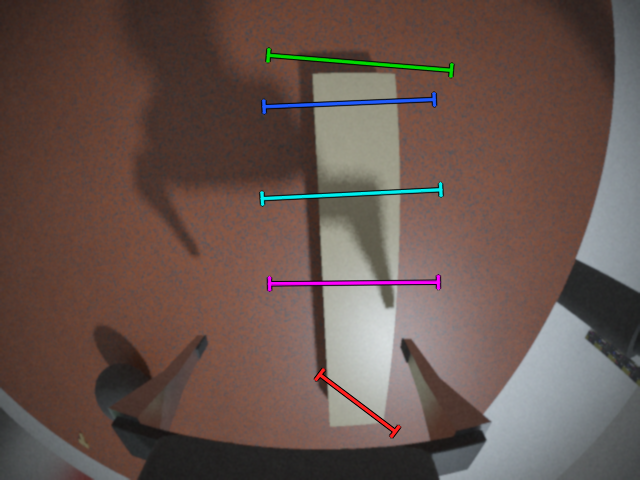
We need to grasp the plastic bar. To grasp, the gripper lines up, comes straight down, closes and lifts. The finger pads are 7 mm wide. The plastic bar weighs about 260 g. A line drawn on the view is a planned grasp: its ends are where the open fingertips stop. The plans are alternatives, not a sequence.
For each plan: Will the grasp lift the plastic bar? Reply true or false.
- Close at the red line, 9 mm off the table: false
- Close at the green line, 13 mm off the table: false
